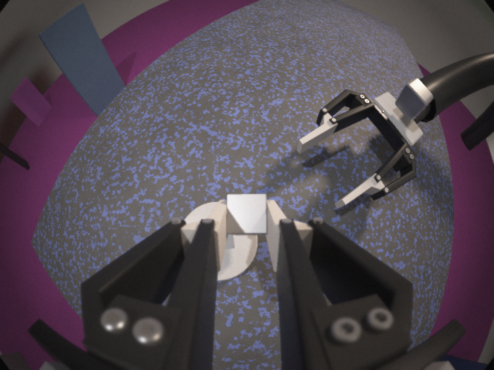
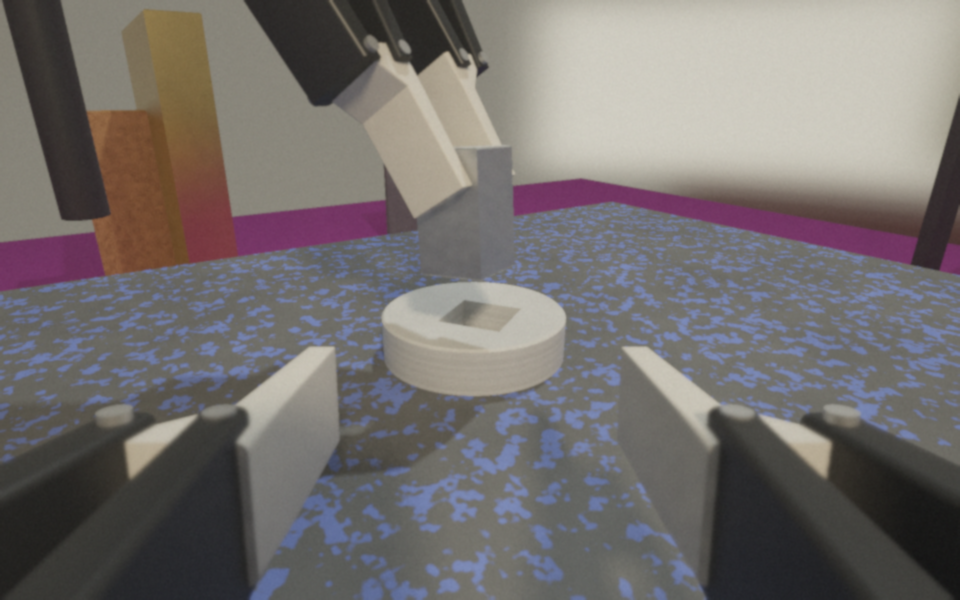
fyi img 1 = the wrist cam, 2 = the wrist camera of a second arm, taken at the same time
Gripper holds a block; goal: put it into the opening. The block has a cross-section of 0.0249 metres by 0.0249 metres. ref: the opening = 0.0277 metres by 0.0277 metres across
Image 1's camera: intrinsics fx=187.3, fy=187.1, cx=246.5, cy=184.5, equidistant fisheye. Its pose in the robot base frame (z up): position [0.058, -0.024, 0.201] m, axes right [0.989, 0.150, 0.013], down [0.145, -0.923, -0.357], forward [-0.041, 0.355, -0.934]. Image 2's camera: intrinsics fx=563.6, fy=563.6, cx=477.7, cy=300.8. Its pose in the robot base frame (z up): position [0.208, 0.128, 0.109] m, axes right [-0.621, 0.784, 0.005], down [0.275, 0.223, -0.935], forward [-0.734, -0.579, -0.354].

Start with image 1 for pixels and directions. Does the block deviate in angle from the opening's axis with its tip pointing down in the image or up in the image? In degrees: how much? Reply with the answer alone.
up, 4°
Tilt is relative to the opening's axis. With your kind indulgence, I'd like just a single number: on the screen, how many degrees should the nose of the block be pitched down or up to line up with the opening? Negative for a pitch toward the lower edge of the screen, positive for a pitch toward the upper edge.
-4°
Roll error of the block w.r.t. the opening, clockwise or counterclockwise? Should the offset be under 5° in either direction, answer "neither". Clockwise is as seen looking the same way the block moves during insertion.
clockwise
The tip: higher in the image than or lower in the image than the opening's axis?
higher
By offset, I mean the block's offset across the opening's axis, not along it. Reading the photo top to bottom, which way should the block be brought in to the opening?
Toward the bottom
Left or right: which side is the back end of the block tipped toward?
Left
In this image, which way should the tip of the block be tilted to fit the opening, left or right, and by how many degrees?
Left, 2 degrees
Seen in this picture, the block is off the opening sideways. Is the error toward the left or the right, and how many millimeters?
Toward the right, 27.7 mm
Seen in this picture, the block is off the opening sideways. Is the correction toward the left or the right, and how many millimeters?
Toward the left, 27.7 mm
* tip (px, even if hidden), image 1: (248, 220)
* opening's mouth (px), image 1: (219, 235)
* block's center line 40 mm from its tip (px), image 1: (246, 214)
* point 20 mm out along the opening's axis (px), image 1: (216, 233)
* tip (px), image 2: (468, 270)
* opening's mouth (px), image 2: (480, 314)
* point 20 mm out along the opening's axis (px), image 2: (480, 270)
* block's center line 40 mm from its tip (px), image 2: (463, 157)
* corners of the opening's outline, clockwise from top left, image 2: (437, 321), (464, 299), (521, 308), (499, 331)
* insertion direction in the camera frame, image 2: [0.00, 0.94, 0.35]
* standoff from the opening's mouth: 29.3 mm
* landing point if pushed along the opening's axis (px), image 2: (468, 343)
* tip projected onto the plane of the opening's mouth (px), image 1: (247, 225)
